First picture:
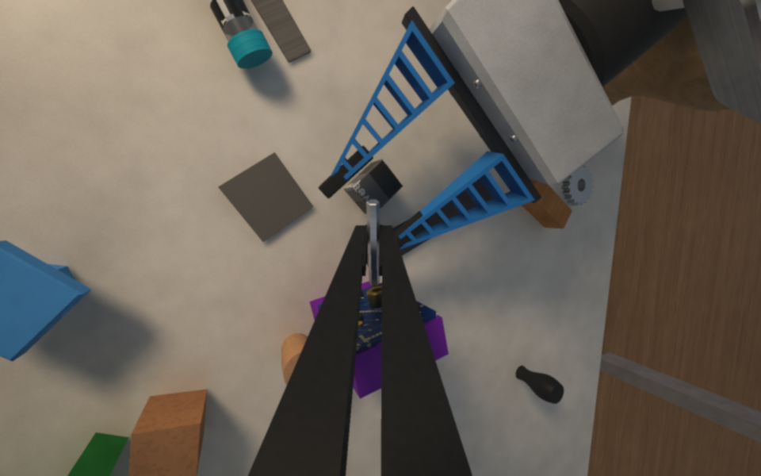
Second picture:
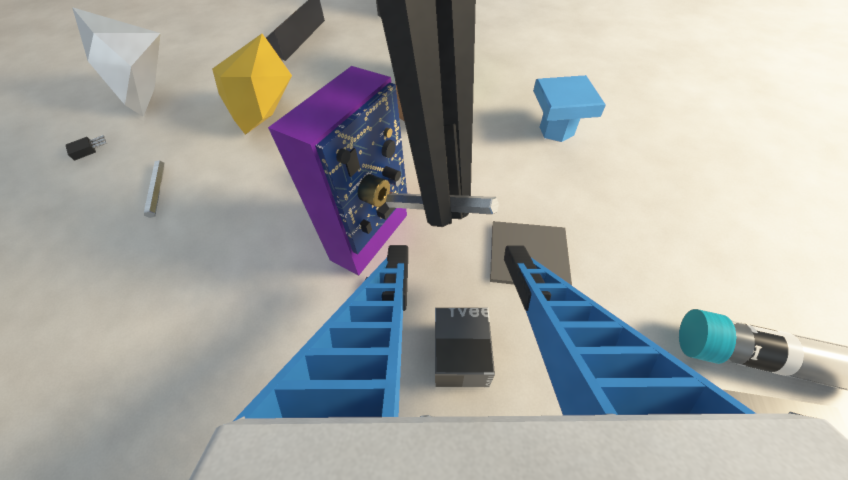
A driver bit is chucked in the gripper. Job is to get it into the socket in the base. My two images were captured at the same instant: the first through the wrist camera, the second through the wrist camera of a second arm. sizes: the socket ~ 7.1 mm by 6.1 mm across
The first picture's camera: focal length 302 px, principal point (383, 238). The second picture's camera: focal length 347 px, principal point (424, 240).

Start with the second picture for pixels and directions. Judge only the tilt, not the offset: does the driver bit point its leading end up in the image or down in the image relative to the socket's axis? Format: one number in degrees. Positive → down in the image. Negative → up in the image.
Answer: +14
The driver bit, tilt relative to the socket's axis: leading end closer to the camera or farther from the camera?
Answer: farther
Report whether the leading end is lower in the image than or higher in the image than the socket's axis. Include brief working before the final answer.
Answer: Leading end at (390, 200), socket at (382, 194)
Gap along the axis ≈ 4.1 mm
Pushed straight in, it lands at (382, 197)
Its miss has a component of 2.5 px down in the image
Scale that way ≈ 2.18 px/mm
Offset = 2.5 / 2.18 = 1.1 mm
Answer: lower
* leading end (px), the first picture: (374, 282)
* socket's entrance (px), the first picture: (377, 289)
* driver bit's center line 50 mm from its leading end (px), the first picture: (373, 208)
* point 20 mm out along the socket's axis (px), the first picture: (370, 257)
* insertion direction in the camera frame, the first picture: [0.20, 0.96, 0.19]
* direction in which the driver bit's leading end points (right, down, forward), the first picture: [0.00, 0.84, 0.55]
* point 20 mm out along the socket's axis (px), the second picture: (419, 209)
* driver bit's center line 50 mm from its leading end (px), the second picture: (485, 205)
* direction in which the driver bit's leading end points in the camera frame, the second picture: [-0.76, -0.11, 0.64]
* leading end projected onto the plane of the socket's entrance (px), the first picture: (375, 288)
